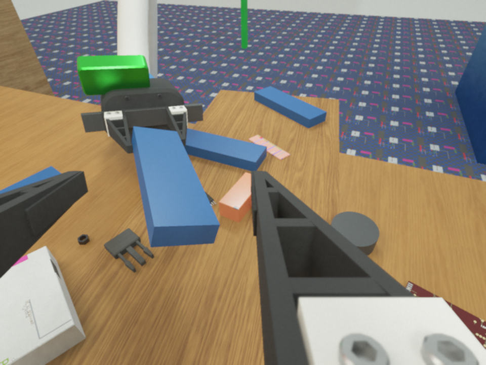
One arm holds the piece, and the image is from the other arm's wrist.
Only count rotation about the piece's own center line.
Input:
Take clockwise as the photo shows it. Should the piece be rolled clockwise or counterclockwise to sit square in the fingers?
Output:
Counterclockwise

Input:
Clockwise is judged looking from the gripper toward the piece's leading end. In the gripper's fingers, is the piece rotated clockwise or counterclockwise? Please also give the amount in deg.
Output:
14° counterclockwise

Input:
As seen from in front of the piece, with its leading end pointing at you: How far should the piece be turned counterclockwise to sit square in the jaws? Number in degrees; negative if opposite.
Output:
14

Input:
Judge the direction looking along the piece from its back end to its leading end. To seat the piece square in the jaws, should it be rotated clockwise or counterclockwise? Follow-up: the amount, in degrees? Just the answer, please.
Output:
14° clockwise
